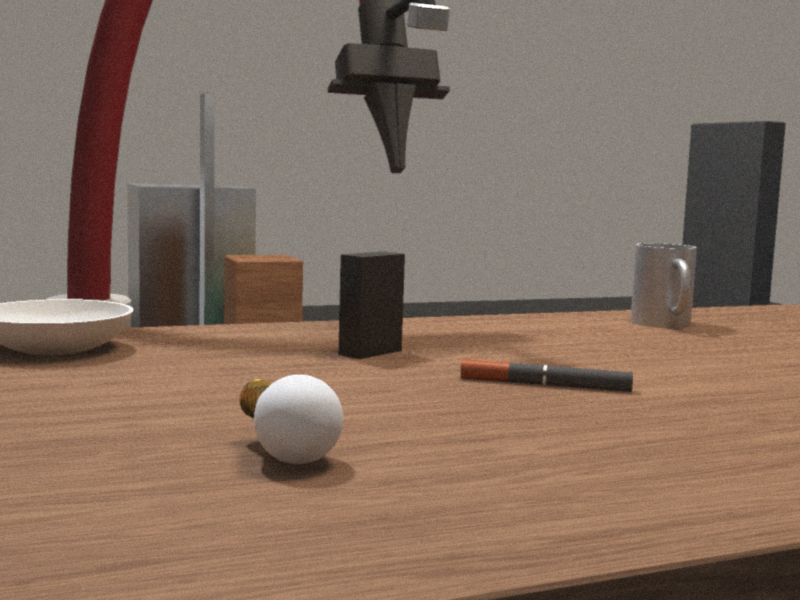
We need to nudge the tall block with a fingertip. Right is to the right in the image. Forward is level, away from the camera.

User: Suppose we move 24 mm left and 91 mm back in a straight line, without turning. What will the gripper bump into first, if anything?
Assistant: Nothing
